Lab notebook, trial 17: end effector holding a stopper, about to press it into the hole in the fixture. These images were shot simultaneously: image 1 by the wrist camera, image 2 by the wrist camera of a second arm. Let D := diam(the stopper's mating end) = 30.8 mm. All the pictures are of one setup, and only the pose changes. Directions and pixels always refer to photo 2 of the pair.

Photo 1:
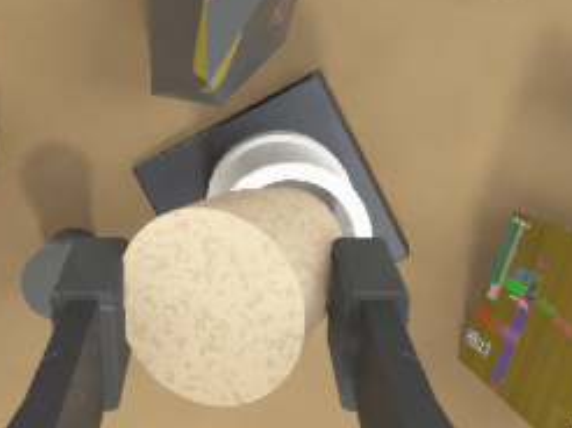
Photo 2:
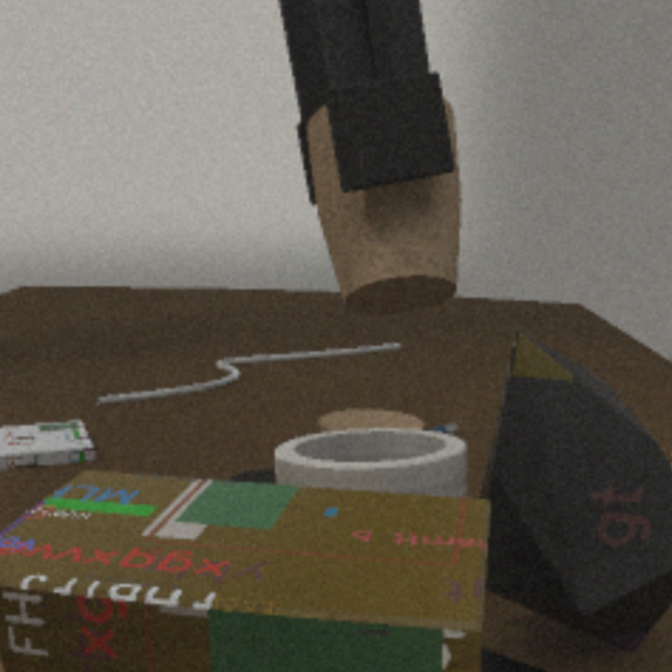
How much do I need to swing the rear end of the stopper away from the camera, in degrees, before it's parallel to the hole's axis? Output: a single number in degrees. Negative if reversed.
-21.6
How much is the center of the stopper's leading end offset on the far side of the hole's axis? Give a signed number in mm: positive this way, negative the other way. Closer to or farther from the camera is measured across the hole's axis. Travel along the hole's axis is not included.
4.7
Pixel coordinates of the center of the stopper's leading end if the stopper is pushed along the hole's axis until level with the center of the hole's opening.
(402, 440)

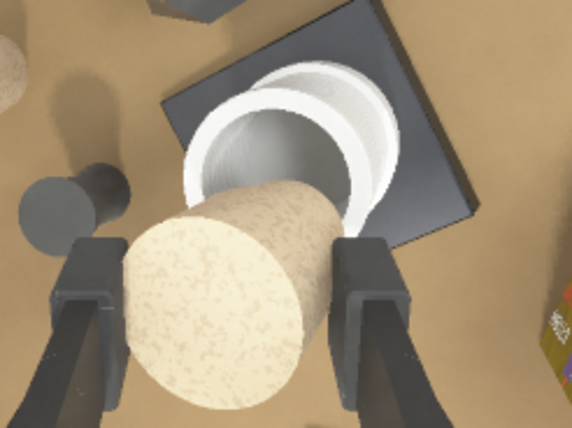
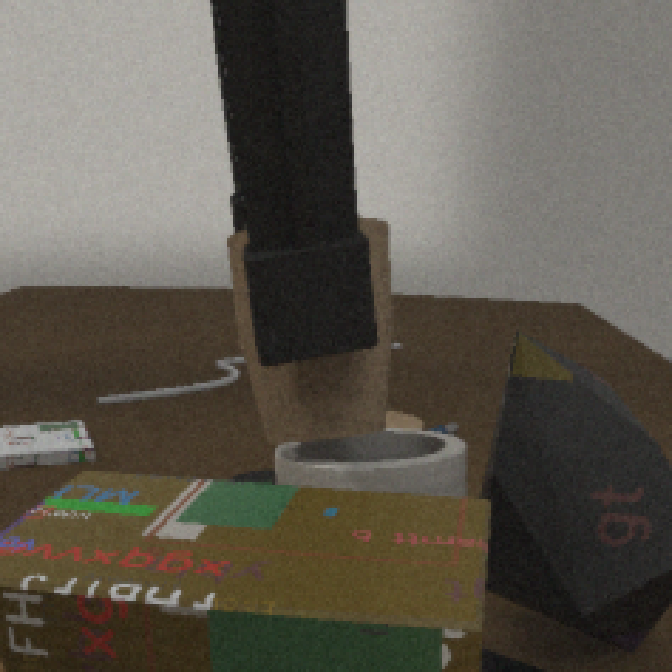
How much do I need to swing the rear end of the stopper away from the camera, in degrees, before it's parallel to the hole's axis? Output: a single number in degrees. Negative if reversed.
-7.1
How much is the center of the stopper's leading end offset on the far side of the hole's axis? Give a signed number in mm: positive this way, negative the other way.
-5.5
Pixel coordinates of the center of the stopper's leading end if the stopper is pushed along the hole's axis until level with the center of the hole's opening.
(327, 452)

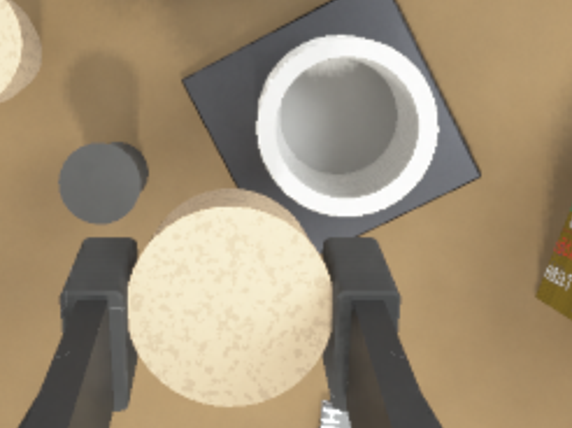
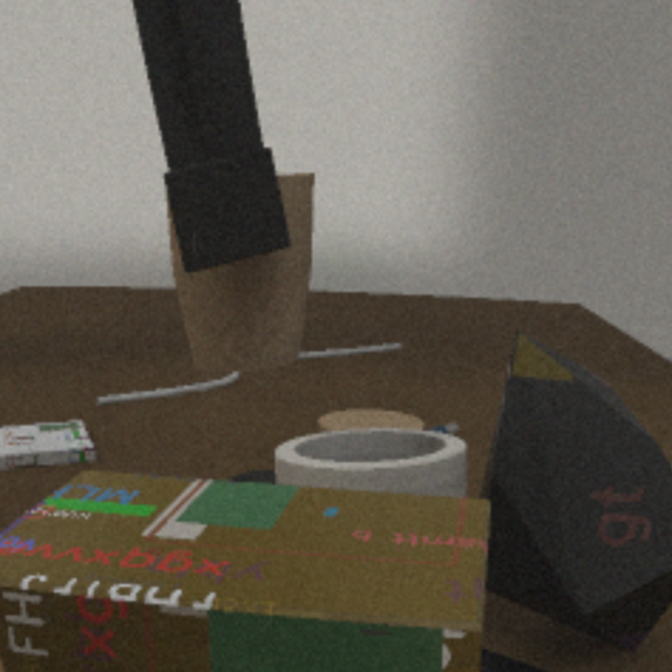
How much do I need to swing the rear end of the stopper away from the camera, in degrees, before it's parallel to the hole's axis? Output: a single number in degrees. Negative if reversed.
5.2
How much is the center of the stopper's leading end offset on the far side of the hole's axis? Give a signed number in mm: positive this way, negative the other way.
21.2
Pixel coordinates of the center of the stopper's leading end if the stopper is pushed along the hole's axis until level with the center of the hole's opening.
(250, 433)

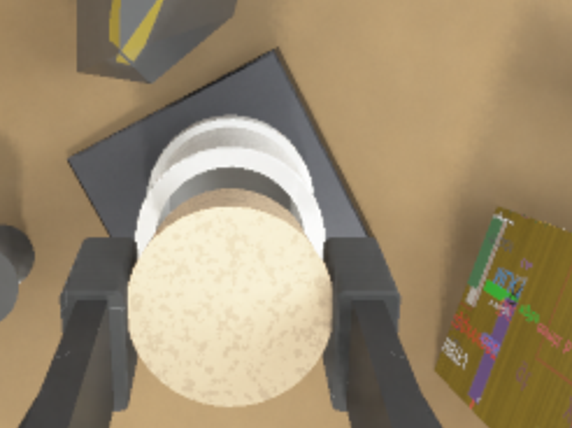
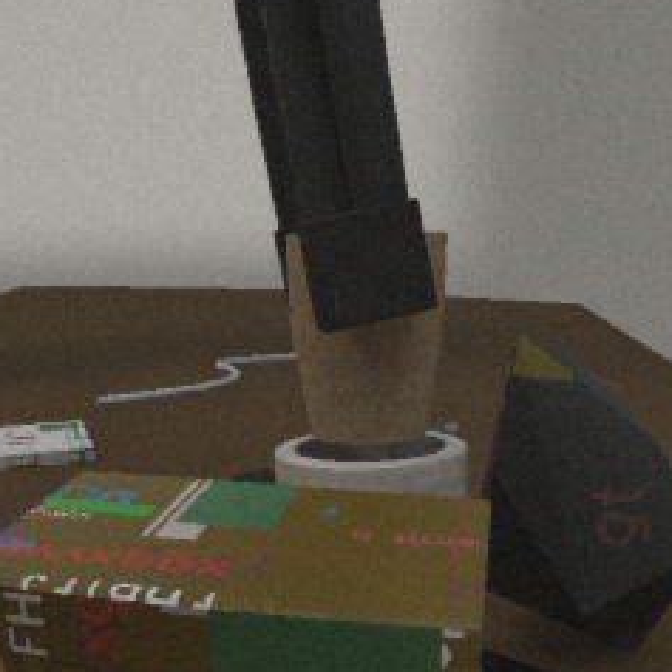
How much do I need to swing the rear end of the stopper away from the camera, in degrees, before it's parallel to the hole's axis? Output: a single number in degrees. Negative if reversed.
0.0
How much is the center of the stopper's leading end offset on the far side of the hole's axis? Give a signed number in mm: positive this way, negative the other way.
0.0
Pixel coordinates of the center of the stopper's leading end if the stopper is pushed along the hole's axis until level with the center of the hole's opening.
(370, 445)

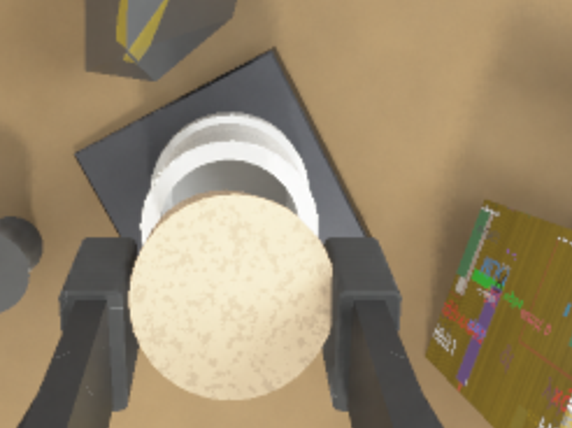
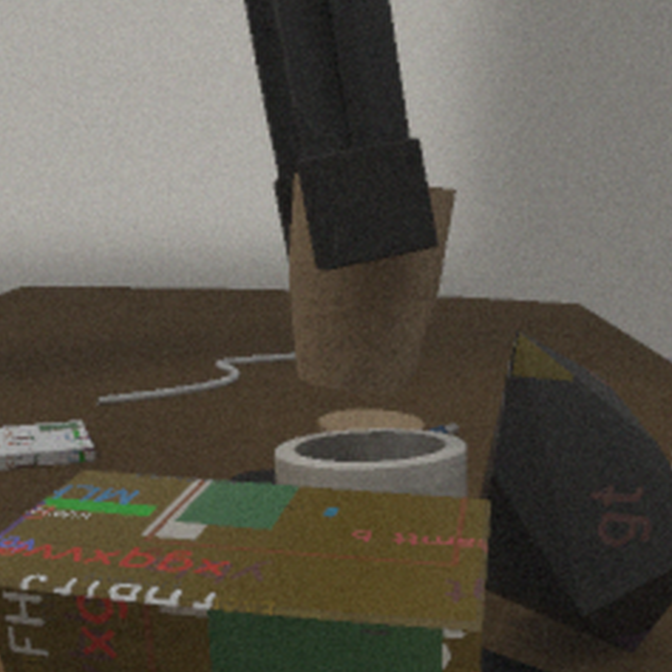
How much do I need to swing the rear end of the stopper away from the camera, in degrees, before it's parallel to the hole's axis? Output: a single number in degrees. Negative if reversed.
4.0
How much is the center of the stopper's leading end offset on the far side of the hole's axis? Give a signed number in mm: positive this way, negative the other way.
2.5
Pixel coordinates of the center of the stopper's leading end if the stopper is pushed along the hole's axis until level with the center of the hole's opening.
(356, 443)

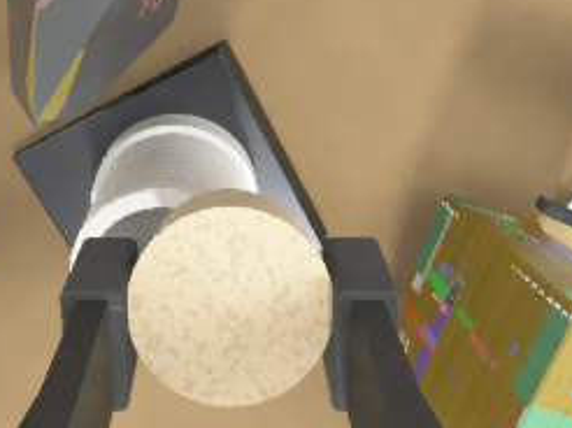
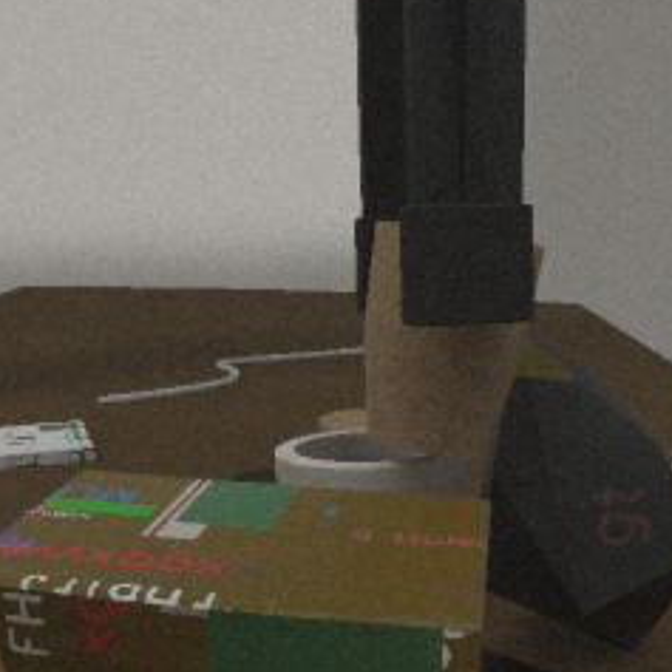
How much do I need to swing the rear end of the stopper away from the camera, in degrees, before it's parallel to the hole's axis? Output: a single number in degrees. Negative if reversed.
-2.5
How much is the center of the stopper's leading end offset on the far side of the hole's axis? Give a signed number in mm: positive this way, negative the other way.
-12.1
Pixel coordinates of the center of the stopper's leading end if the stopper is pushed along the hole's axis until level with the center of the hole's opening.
(427, 456)
